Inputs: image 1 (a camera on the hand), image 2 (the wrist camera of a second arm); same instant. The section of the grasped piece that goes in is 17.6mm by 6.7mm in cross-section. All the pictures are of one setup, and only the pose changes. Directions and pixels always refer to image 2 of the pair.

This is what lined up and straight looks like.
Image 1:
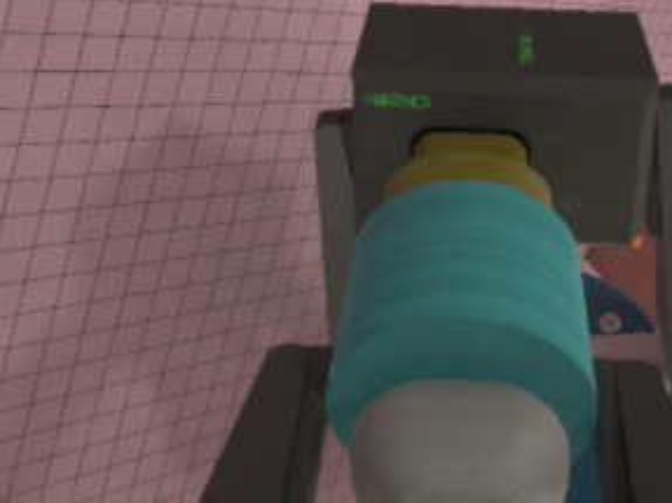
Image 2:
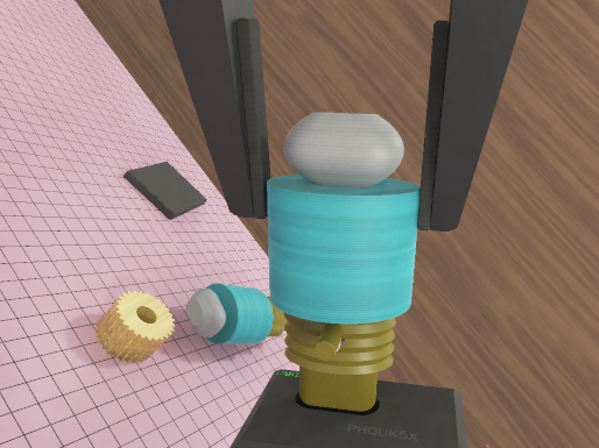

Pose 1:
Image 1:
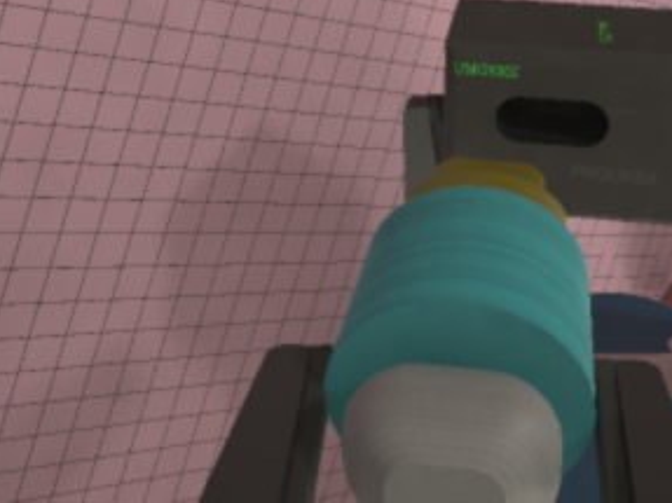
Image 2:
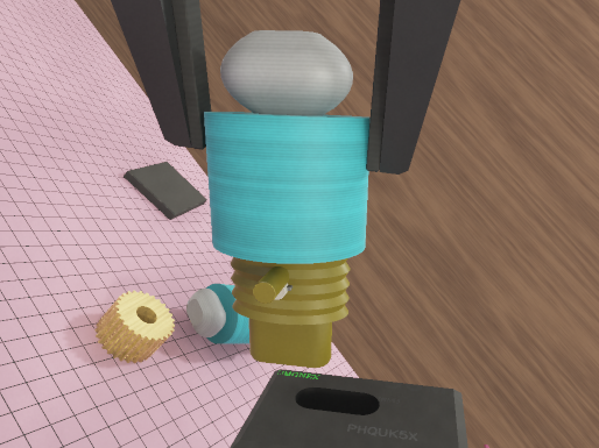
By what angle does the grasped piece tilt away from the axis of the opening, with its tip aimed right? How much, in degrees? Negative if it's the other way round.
0
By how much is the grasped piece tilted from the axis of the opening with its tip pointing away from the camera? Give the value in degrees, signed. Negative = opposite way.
0
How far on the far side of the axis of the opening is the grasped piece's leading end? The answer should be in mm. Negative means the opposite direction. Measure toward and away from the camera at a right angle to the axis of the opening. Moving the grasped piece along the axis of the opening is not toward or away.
-2.4
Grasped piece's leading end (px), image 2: (290, 357)
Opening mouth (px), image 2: (337, 400)
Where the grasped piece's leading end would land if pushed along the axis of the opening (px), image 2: (291, 407)
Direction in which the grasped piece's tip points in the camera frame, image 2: [-0.03, 0.95, 0.33]

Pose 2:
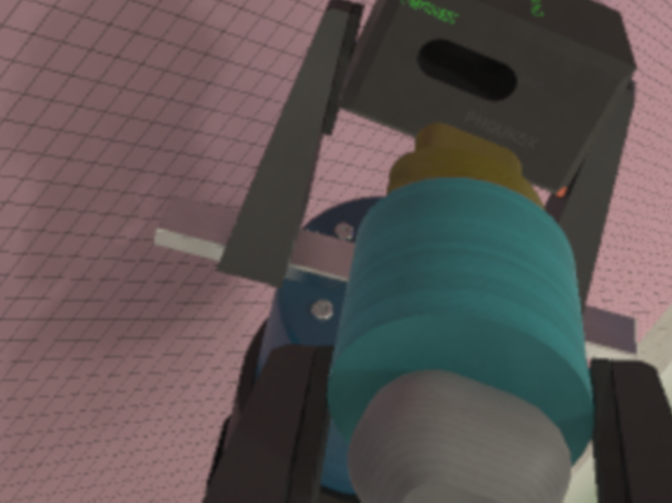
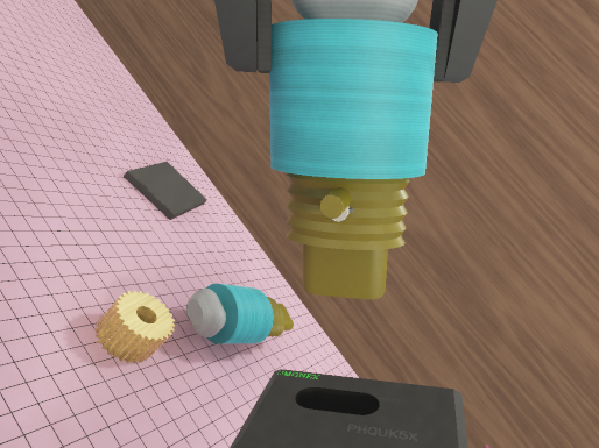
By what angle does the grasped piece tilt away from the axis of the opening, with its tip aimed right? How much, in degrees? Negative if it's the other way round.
0
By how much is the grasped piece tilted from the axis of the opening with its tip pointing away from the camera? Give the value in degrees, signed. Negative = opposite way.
0
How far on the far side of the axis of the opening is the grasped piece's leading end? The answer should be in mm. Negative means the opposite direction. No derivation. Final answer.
0.4
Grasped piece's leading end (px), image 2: (343, 291)
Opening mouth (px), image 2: (337, 400)
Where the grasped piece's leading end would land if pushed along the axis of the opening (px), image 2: (340, 399)
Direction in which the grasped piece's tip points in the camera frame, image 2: [-0.04, 0.95, 0.32]
